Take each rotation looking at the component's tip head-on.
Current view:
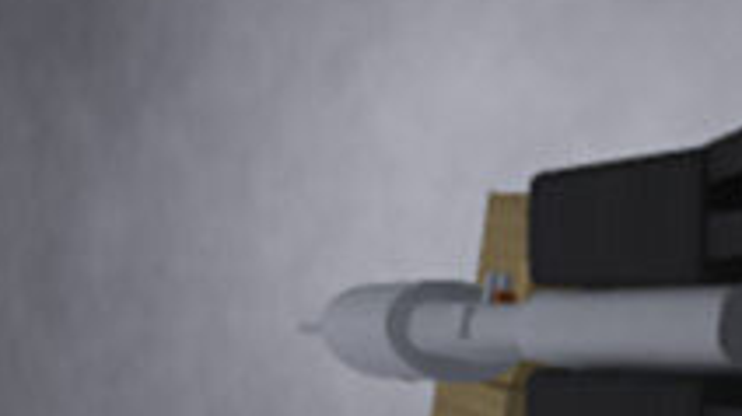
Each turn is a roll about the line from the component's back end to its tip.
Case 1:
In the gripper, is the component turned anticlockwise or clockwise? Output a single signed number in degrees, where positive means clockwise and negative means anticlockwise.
-10
